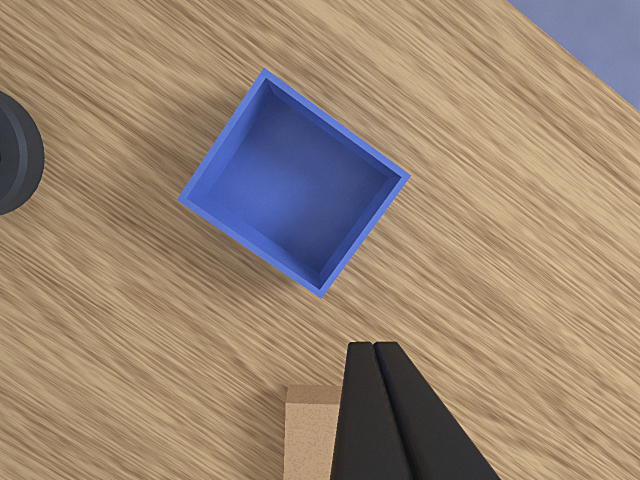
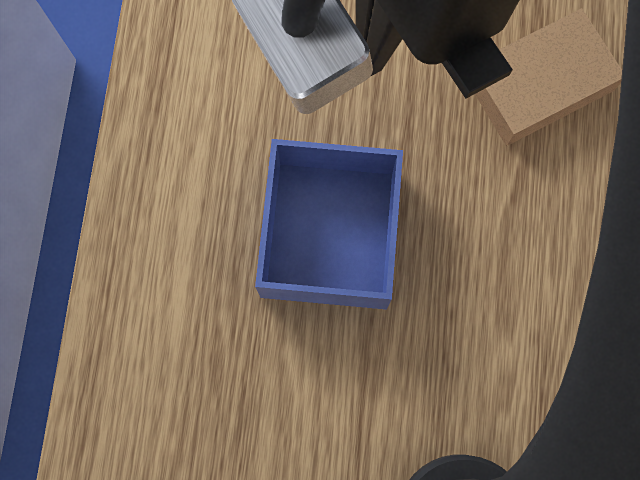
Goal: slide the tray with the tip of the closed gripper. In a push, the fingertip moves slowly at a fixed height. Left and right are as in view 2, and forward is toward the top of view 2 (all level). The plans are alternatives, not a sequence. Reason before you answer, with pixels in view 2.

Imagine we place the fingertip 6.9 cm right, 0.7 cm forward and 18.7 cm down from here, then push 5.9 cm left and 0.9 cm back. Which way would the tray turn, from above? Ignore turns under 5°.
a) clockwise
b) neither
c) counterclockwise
Center of mass: (330, 227)
Path: (450, 164) to (370, 176)
Looking along the push, its line passes 3.4 cm right of the center of mass.
Pushing on the right turns it counterclockwise.
Answer: c

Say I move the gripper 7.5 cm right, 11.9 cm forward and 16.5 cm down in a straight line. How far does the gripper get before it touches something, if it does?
Path of the gripper's tip: (368, 66) to (457, 8)
Height above the table: 20.2 cm to 3.7 cm
Nothing is in the way.
Answer: All the way

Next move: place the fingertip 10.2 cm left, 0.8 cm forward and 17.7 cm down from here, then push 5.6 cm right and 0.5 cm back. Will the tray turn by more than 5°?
Center of mass: (330, 227)
Path: (214, 159) to (292, 166)
Looking along the push, its line passes 4.1 cm left of the center of mass.
Pushing on the left turns it clockwise.
Answer: Yes.
